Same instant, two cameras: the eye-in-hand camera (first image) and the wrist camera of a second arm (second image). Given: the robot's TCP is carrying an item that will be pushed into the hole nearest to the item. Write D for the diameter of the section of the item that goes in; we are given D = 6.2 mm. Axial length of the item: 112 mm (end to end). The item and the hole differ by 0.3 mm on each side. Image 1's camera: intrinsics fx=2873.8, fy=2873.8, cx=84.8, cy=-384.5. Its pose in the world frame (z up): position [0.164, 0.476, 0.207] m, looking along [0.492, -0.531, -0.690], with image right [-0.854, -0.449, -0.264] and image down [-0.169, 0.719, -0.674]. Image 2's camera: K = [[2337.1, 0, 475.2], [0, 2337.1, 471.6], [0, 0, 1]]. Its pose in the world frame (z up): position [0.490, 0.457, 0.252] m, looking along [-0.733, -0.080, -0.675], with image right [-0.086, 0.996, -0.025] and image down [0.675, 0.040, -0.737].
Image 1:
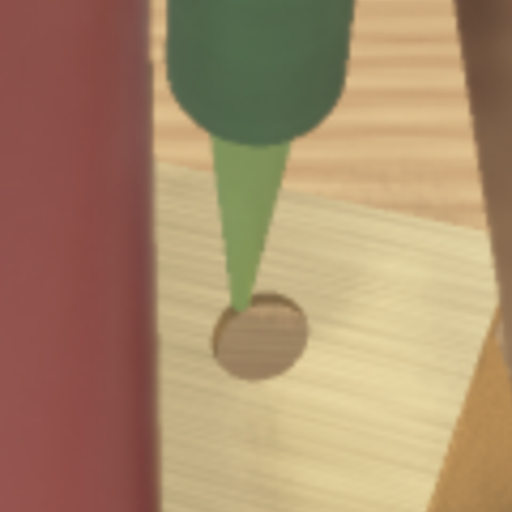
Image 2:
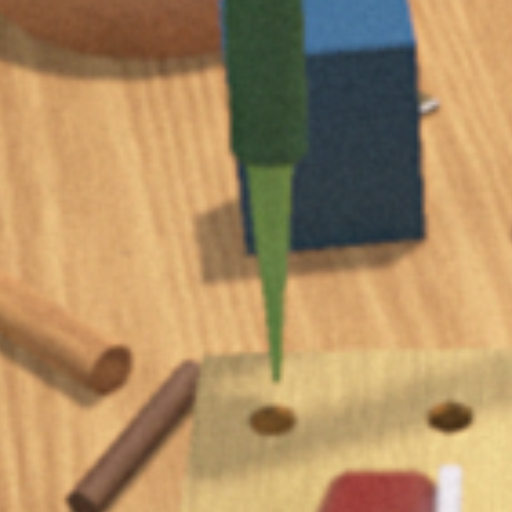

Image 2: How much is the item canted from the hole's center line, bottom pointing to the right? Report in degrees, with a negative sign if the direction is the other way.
-3.8
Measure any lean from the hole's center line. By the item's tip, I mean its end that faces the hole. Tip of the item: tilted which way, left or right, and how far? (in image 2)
3.8° to the left
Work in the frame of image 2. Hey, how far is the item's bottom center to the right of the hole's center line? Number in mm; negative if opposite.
1.2
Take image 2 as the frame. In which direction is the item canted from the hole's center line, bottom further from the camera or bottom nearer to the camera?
Nearer
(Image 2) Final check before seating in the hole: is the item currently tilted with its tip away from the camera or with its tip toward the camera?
It is tilted with its tip 15.8° toward the camera.
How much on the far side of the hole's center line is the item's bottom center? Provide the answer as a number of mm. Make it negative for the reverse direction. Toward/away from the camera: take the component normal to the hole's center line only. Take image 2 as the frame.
0.4
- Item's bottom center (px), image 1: [240, 302]
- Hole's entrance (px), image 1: [260, 336]
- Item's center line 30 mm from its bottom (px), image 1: [253, 96]
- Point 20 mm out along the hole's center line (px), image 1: [191, 180]
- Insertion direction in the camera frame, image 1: [0.26, 0.67, 0.69]
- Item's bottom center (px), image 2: [277, 381]
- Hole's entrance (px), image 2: [273, 420]
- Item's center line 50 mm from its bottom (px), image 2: [264, 34]
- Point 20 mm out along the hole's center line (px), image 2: [260, 310]
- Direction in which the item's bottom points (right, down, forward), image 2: [-0.01, 0.90, 0.44]
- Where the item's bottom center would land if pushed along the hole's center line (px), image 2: [280, 417]
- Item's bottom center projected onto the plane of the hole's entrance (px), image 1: [262, 351]
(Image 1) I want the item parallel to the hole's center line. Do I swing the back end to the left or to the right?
Left
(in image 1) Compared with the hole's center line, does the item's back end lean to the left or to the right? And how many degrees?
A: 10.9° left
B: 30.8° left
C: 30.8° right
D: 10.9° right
D
